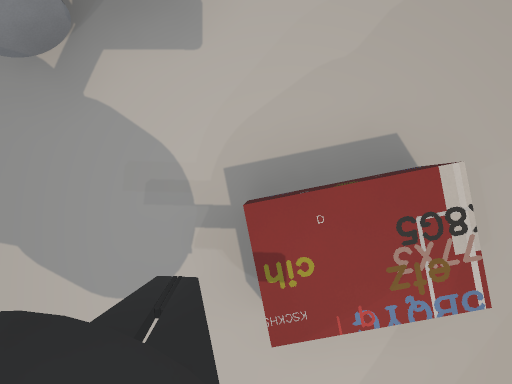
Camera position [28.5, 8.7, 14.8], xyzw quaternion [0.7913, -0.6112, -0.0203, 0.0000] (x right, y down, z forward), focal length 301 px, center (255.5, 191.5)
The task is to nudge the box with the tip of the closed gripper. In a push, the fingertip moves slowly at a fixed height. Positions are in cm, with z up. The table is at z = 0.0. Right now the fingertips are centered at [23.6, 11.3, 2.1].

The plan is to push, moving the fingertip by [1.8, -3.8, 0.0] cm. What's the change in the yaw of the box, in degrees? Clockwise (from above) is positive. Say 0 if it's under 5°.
0

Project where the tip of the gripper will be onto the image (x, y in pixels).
[276, 262]

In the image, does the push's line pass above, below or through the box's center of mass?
Through it
